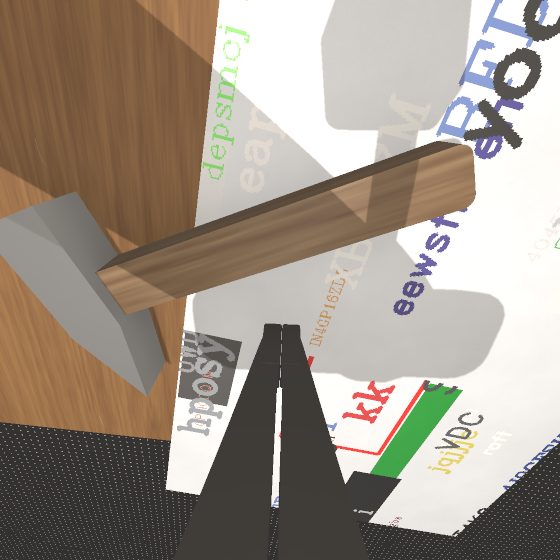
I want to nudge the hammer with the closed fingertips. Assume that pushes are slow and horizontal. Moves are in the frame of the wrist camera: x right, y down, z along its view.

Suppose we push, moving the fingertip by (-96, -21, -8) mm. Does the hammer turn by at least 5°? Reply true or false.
false
